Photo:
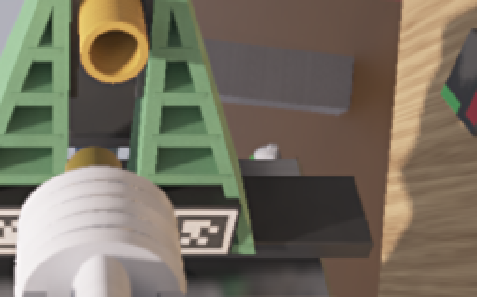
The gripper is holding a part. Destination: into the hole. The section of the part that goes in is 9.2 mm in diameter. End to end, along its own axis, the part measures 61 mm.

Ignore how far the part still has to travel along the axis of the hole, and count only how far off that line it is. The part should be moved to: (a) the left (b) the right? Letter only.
b
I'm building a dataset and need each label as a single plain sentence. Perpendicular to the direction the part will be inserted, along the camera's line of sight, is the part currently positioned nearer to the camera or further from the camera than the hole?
It is positioned further from the camera.
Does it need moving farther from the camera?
No.
